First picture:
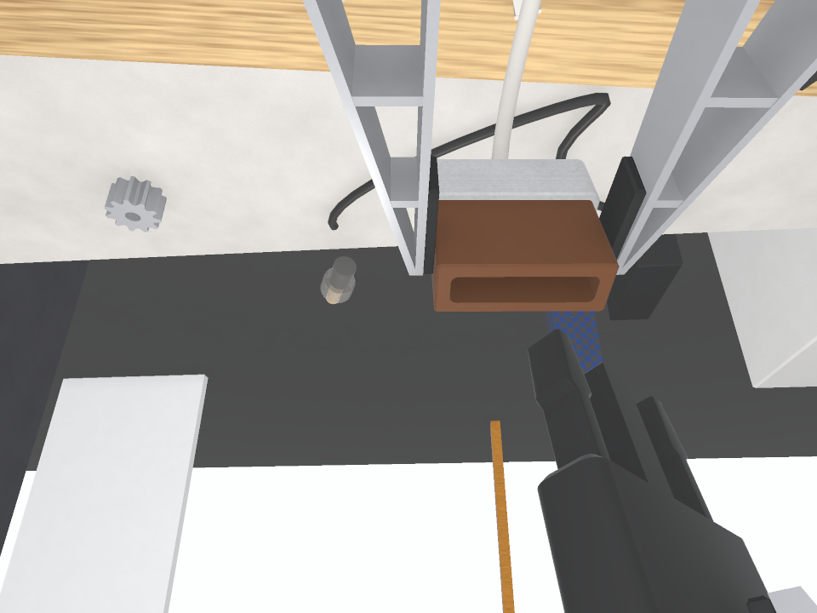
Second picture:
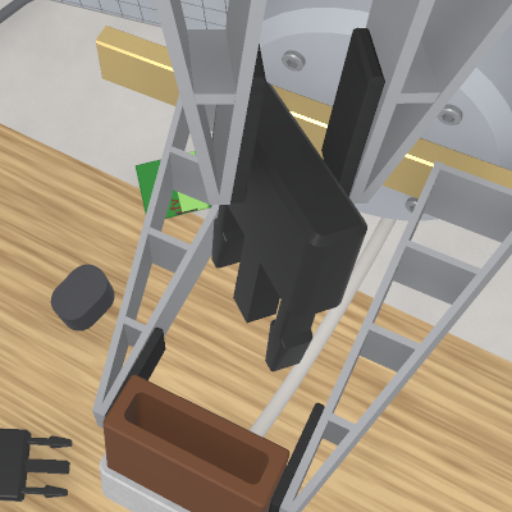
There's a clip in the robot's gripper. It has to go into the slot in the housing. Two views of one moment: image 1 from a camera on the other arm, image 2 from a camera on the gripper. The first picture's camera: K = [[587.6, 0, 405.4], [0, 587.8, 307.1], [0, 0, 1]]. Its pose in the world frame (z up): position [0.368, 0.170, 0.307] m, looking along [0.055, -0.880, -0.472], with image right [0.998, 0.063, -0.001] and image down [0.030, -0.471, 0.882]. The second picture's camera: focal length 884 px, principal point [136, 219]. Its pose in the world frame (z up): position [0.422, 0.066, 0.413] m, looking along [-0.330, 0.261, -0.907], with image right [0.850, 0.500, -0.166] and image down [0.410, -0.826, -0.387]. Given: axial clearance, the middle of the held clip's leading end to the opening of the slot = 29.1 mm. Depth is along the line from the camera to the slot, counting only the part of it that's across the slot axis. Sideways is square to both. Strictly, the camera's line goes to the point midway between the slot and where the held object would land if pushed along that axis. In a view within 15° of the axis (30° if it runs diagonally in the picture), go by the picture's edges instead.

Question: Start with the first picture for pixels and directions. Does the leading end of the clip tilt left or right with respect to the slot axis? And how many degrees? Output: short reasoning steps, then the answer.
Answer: Leading end at [597, 377]
20 mm back along its center line: [649, 521]
If it were straight, that would be at [643, 525]
The difference has a component of 6.0 px right
At about 9.86 px/mm, that's 6.0 / 9.86 = 0.6 mm
Its rear end leans asin(0.6 / 20) = 2° that way, so its leading end points left
Answer: Left, 2 deg
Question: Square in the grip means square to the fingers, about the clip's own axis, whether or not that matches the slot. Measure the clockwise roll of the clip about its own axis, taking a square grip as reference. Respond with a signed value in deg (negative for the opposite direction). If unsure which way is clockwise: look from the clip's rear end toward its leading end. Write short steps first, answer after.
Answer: Across its leading end, its midline runs from [581, 387] to [613, 367]
Square in the fingers, that would run from [578, 384] to [616, 370]
So it's rolled about 19° counterclockwise
Answer: -19
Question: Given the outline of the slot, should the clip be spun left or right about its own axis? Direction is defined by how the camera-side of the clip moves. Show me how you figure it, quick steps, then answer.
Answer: Across its leading end, its midline runs from [581, 387] to [613, 367]
Matched to the slot, that would run from [592, 390] to [601, 364]
So it's rolled about 41° right
Answer: Left
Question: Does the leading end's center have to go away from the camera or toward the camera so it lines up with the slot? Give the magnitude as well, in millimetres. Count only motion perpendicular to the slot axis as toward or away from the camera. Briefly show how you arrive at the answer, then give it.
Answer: The first picture: leading end at [597, 377], slot at [524, 290]
The second picture: leading end at [254, 307], slot at [195, 436]
Let g be the gap along the axis, d the offset away from the first picture's camera, and s the offset to the right in the first picture
s ≈ 7.0 mm
In the first picture it looks 13.3 mm out along the axis: 0.7 g + 0.71 d - 0.03 s = 13.3
In the second picture it looks 20.6 mm out along the axis: 0.41 g - 0.91 d - 0.01 s = 20.6
Solving: g = 29.1 mm, d = -9.6 mm
Answer: Away, 9.6 mm
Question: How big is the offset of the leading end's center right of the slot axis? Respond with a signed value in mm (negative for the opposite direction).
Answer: +7.0
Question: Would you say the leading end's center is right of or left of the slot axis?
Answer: Right
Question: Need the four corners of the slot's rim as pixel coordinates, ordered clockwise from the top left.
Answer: [451, 277], [601, 276], [593, 302], [449, 302]
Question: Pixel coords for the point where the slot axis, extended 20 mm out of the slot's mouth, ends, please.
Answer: [544, 378]
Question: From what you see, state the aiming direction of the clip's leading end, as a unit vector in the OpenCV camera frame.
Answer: [-0.03, -0.67, 0.74]
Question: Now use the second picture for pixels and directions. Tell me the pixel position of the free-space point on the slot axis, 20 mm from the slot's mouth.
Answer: [200, 384]
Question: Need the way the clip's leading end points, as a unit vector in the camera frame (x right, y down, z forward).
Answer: [-0.02, 0.64, 0.77]
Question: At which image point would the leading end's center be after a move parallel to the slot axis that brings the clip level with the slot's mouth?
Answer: [239, 392]
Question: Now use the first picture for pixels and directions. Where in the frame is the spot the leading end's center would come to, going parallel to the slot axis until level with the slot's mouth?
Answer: [553, 239]
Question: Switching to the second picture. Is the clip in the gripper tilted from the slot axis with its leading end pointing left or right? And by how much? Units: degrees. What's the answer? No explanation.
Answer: Left, 2 deg
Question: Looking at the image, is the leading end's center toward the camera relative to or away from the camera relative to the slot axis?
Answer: Away
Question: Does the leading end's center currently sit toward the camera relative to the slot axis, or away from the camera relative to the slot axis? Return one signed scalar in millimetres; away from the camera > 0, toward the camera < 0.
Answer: +9.9
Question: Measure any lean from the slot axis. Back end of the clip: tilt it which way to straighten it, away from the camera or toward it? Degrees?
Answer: Toward the camera, 2°
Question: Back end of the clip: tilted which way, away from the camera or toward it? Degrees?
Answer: Away from the camera, 2°
